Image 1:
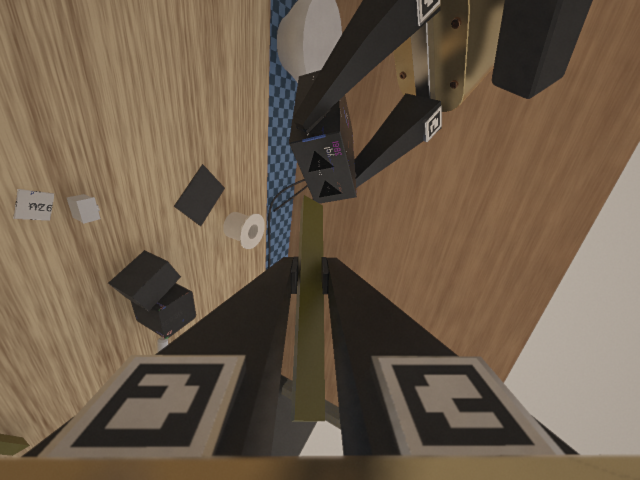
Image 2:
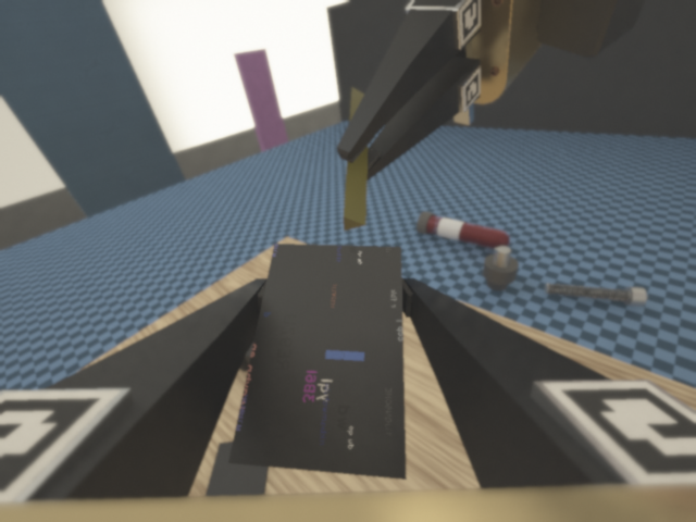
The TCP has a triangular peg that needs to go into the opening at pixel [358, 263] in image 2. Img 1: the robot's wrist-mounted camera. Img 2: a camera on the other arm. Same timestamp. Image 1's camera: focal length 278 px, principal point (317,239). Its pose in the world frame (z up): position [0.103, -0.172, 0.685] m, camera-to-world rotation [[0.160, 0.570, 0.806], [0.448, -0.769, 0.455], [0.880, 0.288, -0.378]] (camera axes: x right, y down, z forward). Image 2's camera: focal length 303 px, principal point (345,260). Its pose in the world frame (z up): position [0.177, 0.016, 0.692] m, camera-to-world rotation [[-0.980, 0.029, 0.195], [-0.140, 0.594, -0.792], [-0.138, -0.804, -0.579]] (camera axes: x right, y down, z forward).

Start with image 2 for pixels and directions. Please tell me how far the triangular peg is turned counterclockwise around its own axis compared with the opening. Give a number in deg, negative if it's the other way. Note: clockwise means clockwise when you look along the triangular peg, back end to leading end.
4
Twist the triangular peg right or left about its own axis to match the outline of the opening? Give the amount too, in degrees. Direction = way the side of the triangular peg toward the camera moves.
4 degrees left
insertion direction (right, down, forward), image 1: [0.04, -0.82, 0.57]
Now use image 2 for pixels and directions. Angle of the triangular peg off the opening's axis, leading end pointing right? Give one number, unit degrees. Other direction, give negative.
1
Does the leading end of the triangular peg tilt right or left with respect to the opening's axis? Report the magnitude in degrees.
1 degree right
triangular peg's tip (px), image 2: (350,224)
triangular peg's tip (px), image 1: (309,203)
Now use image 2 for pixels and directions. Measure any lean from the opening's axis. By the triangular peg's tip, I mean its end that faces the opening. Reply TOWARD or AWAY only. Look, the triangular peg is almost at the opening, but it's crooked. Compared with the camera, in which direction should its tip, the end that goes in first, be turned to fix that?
TOWARD
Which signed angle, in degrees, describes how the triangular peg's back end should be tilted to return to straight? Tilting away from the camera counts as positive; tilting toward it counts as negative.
+2°
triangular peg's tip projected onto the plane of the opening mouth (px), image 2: (347,269)
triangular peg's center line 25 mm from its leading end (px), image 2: (353,180)
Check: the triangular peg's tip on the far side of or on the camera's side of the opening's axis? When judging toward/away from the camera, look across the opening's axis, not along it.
far side
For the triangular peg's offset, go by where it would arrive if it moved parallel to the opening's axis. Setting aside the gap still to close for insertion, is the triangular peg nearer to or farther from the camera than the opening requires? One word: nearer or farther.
farther
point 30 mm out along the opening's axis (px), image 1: (316,208)
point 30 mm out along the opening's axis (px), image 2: (361,203)
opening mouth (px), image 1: (319,163)
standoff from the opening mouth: 22.4 mm
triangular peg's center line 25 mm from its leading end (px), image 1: (308,247)
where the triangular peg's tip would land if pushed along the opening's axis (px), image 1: (311,172)
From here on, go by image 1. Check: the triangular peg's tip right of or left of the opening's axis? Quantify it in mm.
3.7 mm left
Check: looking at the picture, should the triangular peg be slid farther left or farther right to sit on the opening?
Farther right
